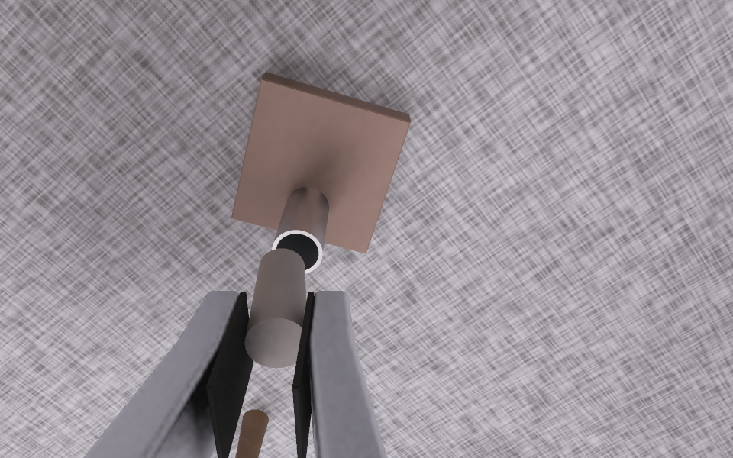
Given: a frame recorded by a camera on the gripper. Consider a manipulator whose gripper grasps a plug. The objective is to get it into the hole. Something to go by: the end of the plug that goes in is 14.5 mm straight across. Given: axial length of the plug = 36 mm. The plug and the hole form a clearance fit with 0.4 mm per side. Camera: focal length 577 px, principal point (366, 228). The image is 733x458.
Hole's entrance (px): (297, 252)
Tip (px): (282, 268)
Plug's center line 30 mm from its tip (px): (277, 329)
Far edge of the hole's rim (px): (292, 270)
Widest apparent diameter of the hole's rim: 43 px
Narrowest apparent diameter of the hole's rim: 37 px
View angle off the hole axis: 29.5°
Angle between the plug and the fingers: 5.4°
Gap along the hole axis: 31 mm
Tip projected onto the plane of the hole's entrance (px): (293, 222)
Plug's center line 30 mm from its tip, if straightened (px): (266, 328)
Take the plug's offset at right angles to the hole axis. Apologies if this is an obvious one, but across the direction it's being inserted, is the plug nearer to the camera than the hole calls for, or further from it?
nearer
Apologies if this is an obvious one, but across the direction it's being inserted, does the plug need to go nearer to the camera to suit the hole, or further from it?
further
